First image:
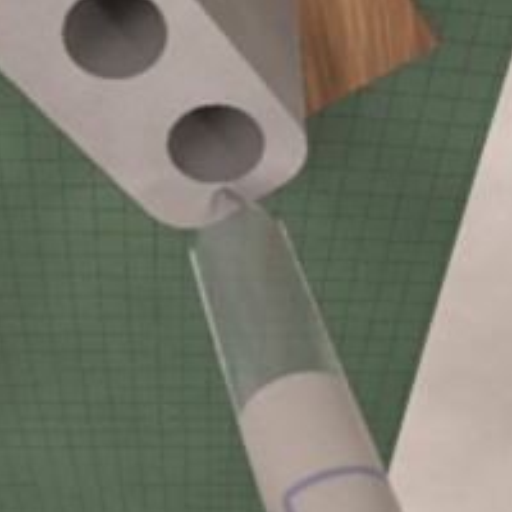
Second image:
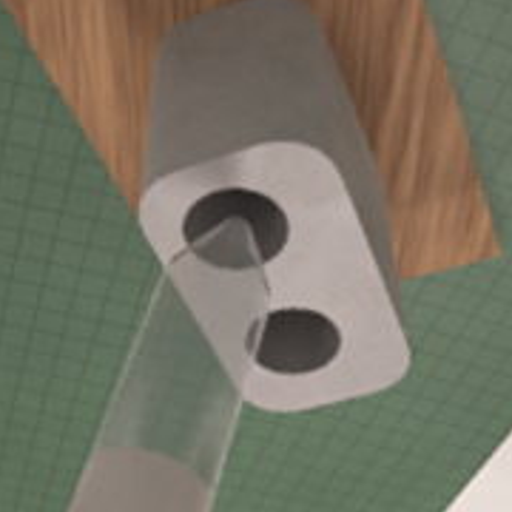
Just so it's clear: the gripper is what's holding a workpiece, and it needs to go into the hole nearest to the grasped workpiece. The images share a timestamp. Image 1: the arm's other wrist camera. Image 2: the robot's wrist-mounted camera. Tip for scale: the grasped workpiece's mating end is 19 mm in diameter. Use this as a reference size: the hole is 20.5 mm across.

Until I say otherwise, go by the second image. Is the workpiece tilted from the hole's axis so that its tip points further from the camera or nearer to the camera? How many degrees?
0 deg
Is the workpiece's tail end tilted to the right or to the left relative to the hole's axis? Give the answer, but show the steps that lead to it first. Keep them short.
Tip at (237,227)
50 mm back along its center line: (165,436)
If it were straight, that would be at (236,442)
The difference has a component of 70.7 px to the left
At about 6.7 px/mm, that's 70.7 / 6.7 = 10.6 mm
Its tail end leans asin(10.6 / 50) = 12° that way, so its tip points to the right
Answer: Left
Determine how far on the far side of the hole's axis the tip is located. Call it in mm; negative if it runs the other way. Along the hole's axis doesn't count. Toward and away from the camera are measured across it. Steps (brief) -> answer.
The second image: tip at (237,227), hole at (235,230)
The first image: tip at (222,196), hole at (215,145)
Let g be the gap along the axis, d the offset away from the second image's camera, and s the offset to the right in the second image
s ≈ 0.3 mm
In the second image it looks -0.5 mm out along the axis: 0.64 g + 0.77 d = -0.5
In the first image it looks 10.5 mm out along the axis: 0.59 g - 0.77 d + 0.23 s = 10.5
Solving: g = 8.1 mm, d = -7.4 mm
Answer: -7.4
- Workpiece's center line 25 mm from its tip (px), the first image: (247,273)
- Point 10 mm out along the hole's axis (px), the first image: (214,174)
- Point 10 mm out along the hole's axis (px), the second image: (235,264)
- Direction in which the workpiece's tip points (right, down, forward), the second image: [0.26, -0.79, 0.56]
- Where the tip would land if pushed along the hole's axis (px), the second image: (237,200)
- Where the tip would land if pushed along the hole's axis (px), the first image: (223,172)
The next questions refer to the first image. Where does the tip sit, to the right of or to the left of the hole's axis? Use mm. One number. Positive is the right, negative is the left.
1.8
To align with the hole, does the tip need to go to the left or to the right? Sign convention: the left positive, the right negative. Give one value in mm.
1.8
